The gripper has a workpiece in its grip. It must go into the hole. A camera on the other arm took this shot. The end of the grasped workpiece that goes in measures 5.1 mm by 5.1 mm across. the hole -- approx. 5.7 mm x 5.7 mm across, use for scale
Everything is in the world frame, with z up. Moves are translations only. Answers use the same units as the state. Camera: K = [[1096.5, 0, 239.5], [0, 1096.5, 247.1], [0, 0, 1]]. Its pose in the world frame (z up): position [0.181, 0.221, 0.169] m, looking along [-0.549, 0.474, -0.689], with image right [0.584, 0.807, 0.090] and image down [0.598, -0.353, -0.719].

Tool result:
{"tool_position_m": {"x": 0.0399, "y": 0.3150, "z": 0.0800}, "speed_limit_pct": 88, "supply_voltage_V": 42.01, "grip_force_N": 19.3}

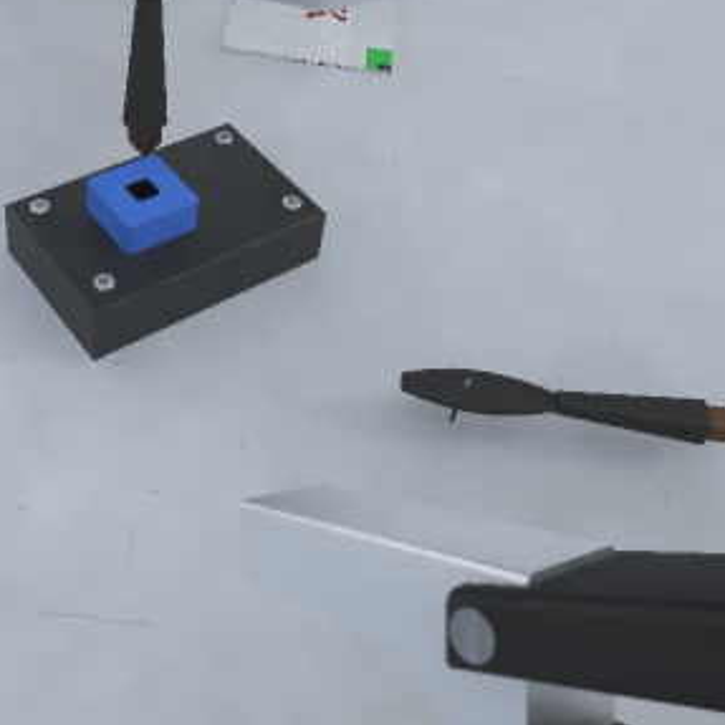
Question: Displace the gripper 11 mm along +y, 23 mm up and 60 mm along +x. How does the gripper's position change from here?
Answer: {"x": 0.0600, "y": 0.0110, "z": 0.0230}
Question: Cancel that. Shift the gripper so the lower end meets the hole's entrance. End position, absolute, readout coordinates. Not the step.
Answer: {"x": 0.0400, "y": 0.3150, "z": 0.0694}
